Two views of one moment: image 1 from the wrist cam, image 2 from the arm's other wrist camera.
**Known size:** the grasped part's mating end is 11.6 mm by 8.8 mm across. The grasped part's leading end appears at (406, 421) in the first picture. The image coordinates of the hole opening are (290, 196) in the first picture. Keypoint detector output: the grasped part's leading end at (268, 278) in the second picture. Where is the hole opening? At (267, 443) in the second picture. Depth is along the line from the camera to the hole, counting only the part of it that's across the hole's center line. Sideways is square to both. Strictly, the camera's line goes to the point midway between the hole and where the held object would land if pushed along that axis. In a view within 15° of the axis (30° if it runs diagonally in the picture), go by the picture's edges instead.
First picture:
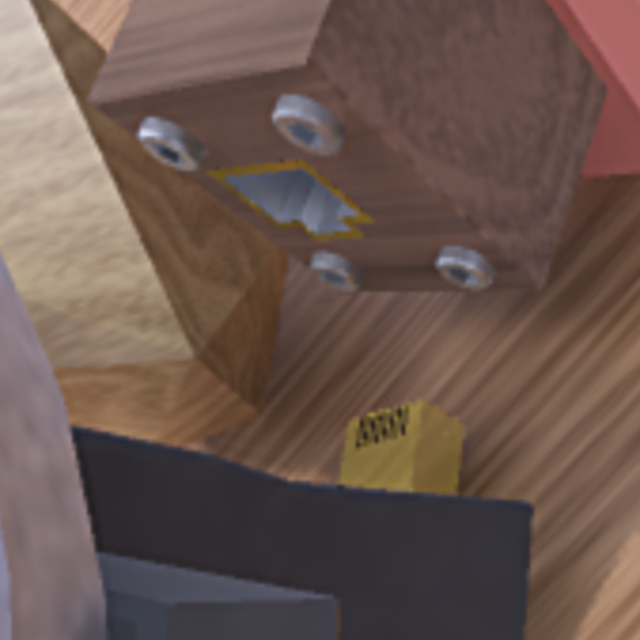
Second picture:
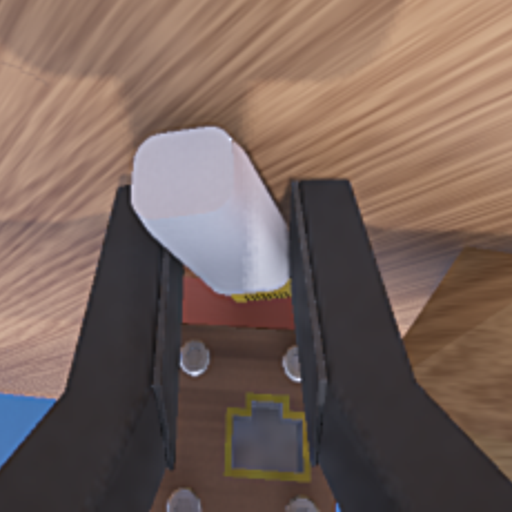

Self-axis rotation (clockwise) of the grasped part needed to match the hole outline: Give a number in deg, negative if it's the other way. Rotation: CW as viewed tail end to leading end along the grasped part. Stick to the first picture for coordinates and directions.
4
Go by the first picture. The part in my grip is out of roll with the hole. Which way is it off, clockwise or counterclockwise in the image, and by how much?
Counterclockwise, by 4°.
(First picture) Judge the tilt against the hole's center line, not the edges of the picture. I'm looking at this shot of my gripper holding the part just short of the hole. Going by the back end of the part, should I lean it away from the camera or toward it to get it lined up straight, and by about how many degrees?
Away from the camera, 11°
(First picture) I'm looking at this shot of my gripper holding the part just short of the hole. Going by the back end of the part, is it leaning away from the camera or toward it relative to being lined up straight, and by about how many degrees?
Toward the camera, 11°
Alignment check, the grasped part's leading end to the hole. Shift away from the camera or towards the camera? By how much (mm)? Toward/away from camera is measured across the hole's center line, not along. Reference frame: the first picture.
13.4 mm towards
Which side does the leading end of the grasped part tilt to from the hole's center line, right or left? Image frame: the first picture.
Left
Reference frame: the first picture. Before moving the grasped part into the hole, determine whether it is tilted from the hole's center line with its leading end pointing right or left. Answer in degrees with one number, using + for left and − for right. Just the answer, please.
9
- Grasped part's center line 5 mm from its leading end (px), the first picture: (400, 461)
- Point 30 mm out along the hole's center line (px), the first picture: (179, 481)
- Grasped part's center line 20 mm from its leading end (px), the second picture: (240, 244)
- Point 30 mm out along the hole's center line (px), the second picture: (274, 435)
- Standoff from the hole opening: 13.0 mm
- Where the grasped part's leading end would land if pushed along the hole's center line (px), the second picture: (266, 295)
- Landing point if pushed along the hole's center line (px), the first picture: (442, 318)
